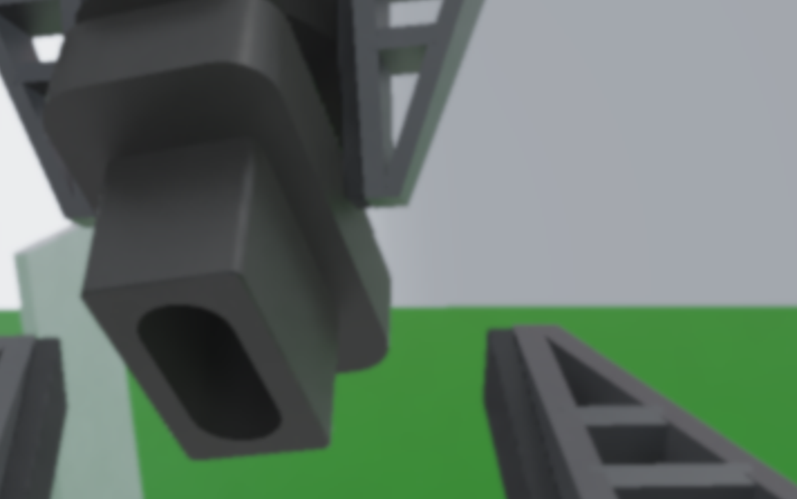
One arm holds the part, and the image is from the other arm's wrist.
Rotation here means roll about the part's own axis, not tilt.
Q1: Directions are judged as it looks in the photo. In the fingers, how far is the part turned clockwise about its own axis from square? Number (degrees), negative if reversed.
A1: -7.0

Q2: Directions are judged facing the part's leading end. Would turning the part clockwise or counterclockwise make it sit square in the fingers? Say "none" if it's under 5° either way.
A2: clockwise

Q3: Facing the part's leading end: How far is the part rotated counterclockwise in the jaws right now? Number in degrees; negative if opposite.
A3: +7.0
